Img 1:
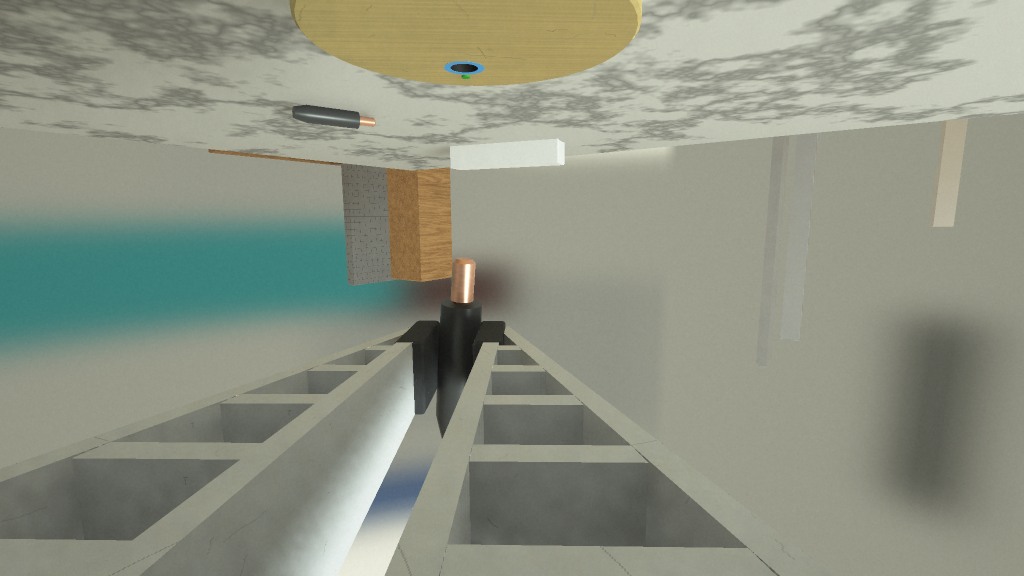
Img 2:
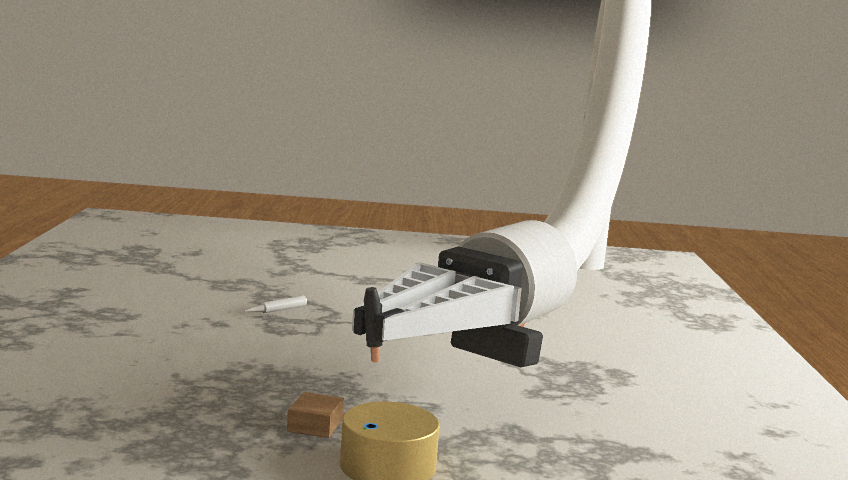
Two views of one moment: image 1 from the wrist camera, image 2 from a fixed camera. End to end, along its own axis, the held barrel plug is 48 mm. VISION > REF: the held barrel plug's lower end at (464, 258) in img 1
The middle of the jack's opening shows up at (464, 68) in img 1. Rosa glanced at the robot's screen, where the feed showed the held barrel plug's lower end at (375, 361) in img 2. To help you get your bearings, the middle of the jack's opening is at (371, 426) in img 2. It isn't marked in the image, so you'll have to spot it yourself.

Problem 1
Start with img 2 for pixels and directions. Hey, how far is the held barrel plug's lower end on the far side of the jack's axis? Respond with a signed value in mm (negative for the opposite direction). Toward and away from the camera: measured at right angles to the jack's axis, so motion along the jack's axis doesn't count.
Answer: 1.4

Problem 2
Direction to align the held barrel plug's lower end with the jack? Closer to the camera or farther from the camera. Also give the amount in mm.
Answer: closer, 1.4 mm

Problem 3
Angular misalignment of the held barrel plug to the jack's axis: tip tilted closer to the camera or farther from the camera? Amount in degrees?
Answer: farther, 1°

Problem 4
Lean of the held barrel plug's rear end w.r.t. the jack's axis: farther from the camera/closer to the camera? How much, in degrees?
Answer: closer, 1°

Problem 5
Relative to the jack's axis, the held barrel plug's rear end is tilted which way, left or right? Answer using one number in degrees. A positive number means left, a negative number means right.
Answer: 7

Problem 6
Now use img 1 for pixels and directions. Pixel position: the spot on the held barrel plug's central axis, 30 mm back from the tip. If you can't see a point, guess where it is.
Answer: (457, 375)

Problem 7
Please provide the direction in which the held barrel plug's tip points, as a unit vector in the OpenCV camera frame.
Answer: [0.08, -0.97, -0.23]

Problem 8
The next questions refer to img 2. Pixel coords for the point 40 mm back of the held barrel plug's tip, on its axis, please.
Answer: (371, 300)

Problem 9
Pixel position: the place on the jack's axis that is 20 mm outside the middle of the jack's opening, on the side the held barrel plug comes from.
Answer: (373, 396)

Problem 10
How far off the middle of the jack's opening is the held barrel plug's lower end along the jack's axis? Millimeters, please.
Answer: 43.2 mm

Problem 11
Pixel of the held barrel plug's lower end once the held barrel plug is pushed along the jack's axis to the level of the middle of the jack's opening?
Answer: (371, 425)

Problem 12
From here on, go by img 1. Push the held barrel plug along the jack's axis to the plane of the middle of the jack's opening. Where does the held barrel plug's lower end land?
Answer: (460, 66)

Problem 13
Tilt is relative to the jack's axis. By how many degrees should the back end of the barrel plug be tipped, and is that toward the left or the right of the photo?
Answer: 4°, toward the right.

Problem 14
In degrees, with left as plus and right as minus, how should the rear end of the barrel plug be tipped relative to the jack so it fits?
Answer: -4°

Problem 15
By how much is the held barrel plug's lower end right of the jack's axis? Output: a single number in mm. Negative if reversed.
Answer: -0.9

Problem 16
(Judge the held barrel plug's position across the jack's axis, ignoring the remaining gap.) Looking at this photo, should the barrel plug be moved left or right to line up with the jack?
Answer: It should be moved right.

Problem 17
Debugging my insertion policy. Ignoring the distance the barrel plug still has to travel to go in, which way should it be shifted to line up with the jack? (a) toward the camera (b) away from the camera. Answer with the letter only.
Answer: b

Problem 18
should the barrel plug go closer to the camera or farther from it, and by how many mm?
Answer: farther from the camera, 1.1 mm

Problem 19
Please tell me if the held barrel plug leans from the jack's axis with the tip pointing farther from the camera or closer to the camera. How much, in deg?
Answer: closer, 5°
